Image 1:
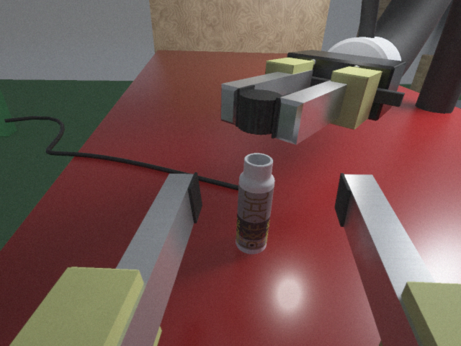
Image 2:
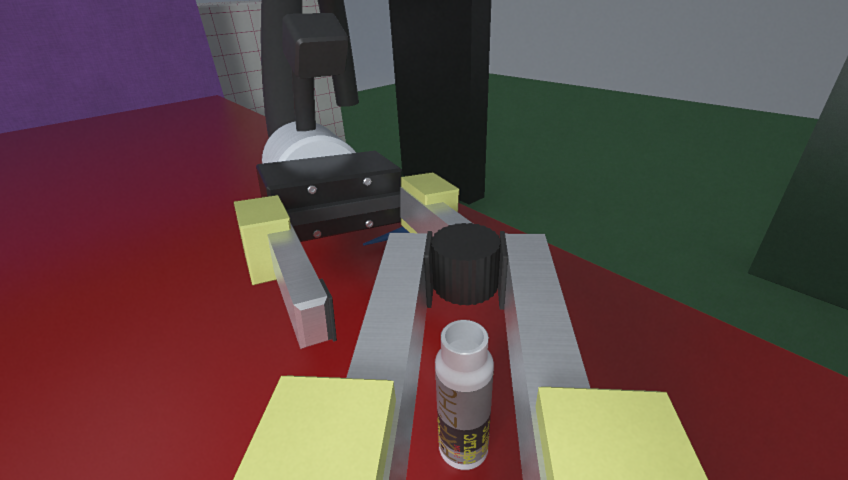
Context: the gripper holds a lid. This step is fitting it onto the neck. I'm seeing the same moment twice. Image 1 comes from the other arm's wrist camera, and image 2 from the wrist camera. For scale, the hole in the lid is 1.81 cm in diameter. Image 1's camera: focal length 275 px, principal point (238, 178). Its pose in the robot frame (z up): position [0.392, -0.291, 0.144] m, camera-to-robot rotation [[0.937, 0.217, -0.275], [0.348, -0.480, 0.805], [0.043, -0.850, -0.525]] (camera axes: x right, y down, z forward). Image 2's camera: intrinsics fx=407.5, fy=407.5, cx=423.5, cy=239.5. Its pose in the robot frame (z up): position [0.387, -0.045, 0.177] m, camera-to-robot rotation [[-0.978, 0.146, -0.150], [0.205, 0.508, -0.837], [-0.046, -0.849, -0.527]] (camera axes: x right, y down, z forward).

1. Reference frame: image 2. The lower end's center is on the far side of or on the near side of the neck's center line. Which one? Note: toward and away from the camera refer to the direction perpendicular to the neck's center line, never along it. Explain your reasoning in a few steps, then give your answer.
Image 2: lower end at (465, 283), neck at (464, 335)
Image 1: lower end at (257, 127), neck at (258, 159)
Let g be the gap along the axis, d the offset away from image 2's camera, and s the offset to the right in image 2
s ≈ 0.2 mm
In image 2 it looks 17.5 mm out along the axis: 0.71 g + 0.71 d = 17.5
In image 1 it looks 17.4 mm out along the axis: 0.89 g - 0.39 d + 0.24 s = 17.4
Solving: g = 21.1 mm, d = 3.6 mm
Answer: far side

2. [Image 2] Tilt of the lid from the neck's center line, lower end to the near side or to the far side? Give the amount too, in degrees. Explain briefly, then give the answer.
Lower end at (465, 283)
10 mm back along its center line: (465, 260)
If it were straight, that would be at (465, 259)
The difference has a component of 0.3 px to the near side
At about 1.72 px/mm, that's 0.3 / 1.72 = 0.2 mm
Its back end leans asin(0.2 / 10) = 1° that way, so its lower end points to the far side
Answer: far side, 1°

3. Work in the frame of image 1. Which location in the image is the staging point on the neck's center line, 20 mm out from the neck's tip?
(261, 127)

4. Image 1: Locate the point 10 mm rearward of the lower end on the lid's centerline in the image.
(259, 109)

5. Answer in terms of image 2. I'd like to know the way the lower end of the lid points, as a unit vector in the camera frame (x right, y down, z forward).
[0.05, 0.84, 0.54]

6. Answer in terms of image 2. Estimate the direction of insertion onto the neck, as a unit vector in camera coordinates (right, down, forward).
[0.05, 0.85, 0.53]

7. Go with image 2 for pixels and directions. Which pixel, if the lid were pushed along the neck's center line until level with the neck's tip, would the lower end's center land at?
(464, 328)

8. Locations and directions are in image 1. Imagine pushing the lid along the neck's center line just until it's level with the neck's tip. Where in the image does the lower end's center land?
(254, 161)

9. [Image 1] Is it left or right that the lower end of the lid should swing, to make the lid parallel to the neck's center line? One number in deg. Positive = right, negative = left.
1
